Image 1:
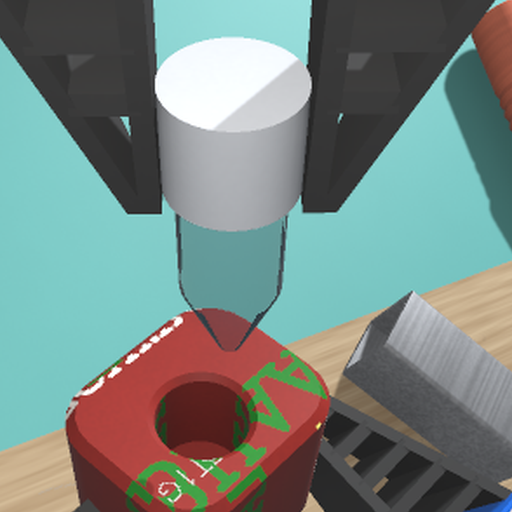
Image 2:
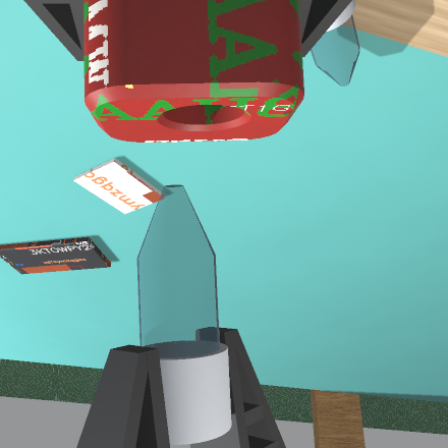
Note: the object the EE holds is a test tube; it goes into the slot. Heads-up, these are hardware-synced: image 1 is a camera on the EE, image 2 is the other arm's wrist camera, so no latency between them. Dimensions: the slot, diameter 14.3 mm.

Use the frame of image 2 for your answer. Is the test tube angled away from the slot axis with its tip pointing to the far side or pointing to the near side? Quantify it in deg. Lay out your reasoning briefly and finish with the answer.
If it were straight, the test tube would be seen about 81° from end-on
It's seen about 83° from end-on
Its rear end leans 83 - 81 = 2° to the far side, so its tip points to the near side
Final answer: Near side, 2 degrees
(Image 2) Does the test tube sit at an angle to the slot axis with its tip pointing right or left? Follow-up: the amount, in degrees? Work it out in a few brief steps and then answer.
Tip at [173, 186]
30 mm back along its center line: [180, 364]
If it were straight, that would be at [178, 366]
The difference has a component of 2.4 px right
At about 6.04 px/mm, that's 2.4 / 6.04 = 0.4 mm
Its rear end leans asin(0.4 / 30) = 1° that way, so its tip points left
Final answer: Left, 1 degree
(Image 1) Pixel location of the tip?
[229, 342]
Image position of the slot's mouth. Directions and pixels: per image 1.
[202, 415]
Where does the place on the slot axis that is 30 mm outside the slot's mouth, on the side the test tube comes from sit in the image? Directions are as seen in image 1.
[207, 269]
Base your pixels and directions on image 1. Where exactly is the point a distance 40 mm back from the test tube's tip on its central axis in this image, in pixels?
[233, 83]
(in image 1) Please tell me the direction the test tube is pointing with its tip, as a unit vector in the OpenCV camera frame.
[0.00, 0.55, 0.84]
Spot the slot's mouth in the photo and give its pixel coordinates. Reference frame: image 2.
[204, 119]
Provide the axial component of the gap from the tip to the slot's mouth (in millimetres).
11.5 mm
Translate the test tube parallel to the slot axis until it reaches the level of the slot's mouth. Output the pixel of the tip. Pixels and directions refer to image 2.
[171, 120]
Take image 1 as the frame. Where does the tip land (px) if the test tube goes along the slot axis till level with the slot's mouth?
[226, 392]
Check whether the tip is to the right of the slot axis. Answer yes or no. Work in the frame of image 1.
Yes
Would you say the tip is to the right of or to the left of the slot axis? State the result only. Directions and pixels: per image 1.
Right
